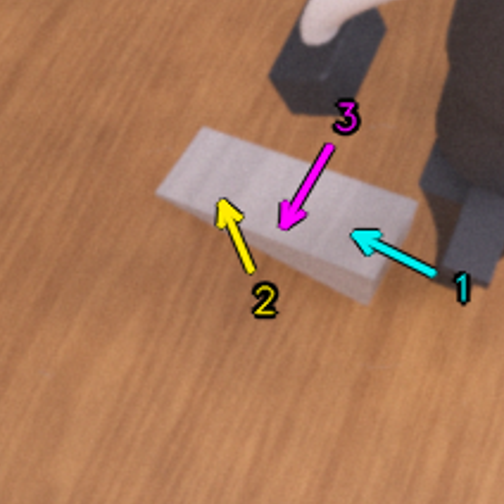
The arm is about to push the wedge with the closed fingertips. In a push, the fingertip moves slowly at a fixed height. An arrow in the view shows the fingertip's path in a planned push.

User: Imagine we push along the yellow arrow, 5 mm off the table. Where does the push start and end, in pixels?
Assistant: From (250, 270) to (222, 203)

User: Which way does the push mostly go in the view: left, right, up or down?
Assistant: up

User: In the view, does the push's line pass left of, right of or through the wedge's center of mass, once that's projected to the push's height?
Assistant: Left of it

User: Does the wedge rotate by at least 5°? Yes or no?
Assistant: Yes
